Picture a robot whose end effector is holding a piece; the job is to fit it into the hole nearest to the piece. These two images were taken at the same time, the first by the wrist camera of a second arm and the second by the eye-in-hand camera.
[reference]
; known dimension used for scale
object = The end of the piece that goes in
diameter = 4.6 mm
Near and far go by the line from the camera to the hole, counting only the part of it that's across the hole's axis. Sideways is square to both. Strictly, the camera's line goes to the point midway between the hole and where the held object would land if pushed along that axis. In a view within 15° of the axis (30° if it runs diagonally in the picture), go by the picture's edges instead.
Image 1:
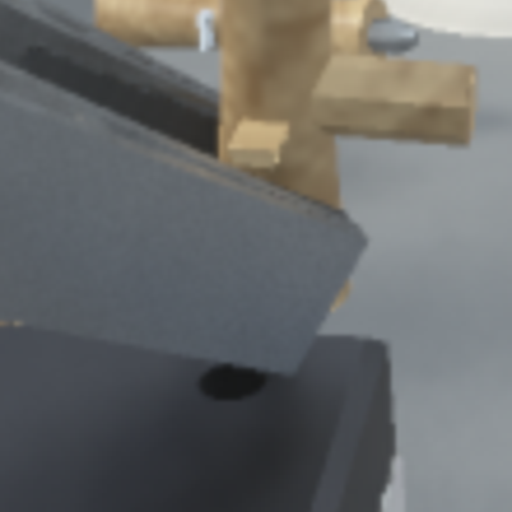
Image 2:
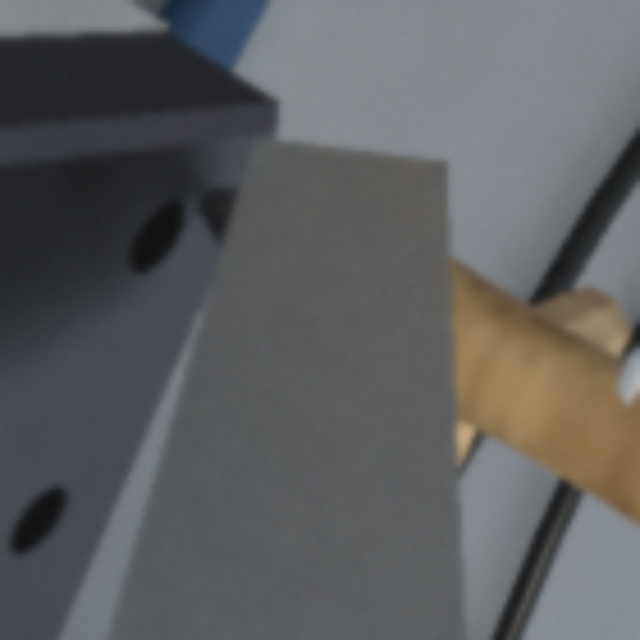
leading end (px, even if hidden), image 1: [280, 358]
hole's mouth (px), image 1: [232, 381]
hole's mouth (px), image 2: [157, 237]
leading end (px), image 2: [208, 200]
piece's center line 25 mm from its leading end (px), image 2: [544, 390]
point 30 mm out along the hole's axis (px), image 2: [543, 502]
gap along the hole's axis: 0.5 mm
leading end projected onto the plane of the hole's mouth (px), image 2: [202, 196]
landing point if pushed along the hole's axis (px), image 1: [281, 363]
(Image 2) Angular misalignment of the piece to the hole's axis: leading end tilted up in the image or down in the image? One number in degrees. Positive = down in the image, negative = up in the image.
4
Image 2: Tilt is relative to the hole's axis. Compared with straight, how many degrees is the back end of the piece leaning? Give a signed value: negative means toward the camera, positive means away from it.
+3°
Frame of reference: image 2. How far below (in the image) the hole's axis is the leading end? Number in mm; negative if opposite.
-3.7
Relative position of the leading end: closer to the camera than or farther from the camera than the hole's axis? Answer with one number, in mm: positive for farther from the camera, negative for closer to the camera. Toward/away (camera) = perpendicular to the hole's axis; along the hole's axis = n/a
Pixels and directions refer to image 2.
1.9
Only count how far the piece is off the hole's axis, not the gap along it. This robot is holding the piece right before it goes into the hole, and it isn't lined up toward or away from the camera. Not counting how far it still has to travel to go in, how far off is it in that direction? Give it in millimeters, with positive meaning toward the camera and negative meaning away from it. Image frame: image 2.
-1.9 mm
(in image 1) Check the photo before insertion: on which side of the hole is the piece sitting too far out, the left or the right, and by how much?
The right, 3.8 mm
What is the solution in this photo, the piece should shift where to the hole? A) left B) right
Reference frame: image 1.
A
